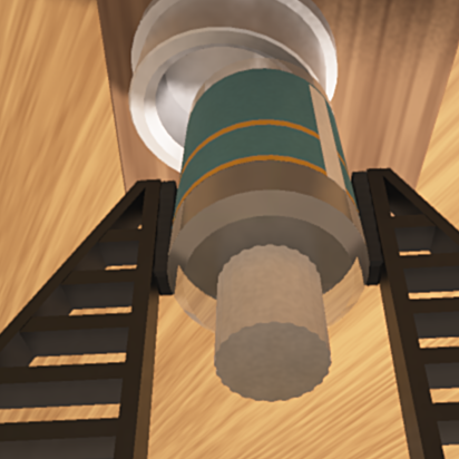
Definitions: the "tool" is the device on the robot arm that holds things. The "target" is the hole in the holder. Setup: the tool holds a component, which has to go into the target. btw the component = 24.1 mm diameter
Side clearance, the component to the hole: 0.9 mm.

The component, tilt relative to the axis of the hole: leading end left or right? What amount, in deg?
Left, 4°
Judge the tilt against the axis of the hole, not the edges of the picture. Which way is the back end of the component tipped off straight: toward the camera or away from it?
The back end is tipped toward the camera.
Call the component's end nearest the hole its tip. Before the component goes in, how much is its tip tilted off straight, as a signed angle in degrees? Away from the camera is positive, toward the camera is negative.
+12°
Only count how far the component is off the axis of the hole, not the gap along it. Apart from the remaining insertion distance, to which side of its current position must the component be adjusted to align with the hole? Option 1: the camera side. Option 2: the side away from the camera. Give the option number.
2
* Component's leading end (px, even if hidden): (260, 120)
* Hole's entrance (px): (227, 116)
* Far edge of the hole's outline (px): (221, 169)
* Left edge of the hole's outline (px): (153, 106)
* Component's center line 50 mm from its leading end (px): (271, 340)
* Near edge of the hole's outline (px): (233, 53)
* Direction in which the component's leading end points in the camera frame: [-0.02, -0.57, 0.82]
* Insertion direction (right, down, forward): [0.07, -0.71, 0.70]
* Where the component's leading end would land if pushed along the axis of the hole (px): (262, 106)
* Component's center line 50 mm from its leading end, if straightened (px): (233, 392)
